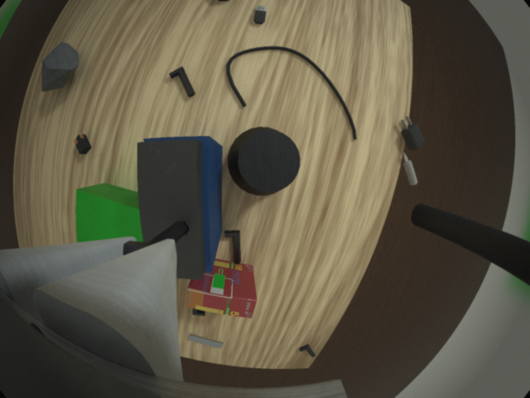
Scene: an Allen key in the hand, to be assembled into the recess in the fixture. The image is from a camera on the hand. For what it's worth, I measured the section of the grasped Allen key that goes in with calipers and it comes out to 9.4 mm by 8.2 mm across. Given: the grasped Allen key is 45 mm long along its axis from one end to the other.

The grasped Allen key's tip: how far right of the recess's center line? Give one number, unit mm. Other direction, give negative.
0
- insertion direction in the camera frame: [-0.11, -0.18, 0.98]
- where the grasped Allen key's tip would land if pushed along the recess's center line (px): (181, 226)
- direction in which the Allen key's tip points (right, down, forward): [-0.03, -0.16, 0.99]
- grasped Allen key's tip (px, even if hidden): (180, 227)
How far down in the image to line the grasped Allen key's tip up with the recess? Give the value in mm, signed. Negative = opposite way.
1
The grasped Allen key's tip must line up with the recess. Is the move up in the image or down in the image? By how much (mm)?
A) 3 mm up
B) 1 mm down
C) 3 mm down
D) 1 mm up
B
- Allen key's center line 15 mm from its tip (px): (171, 235)
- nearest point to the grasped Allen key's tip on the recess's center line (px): (180, 229)
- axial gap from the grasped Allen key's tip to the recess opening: 2 mm
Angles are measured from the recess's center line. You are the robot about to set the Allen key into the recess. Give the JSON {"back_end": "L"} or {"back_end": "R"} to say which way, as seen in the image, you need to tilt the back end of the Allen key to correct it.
{"back_end": "R"}
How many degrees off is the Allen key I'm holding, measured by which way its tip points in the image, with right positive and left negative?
5°
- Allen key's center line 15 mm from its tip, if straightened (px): (173, 236)
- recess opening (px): (181, 228)
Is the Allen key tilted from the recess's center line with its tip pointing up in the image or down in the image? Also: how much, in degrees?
2° down
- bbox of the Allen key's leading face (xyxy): [175, 222, 186, 233]
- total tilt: 5°
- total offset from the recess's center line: 1 mm
